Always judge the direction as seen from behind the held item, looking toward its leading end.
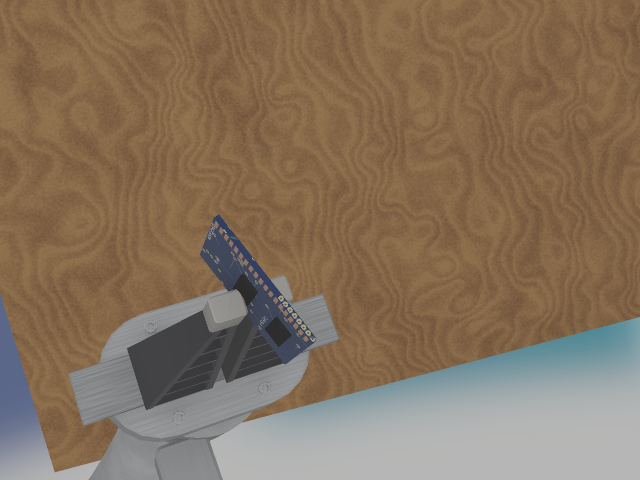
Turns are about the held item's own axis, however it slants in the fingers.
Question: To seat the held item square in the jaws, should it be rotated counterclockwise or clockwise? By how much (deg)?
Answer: 19° counterclockwise
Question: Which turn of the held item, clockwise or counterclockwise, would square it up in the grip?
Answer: Counterclockwise
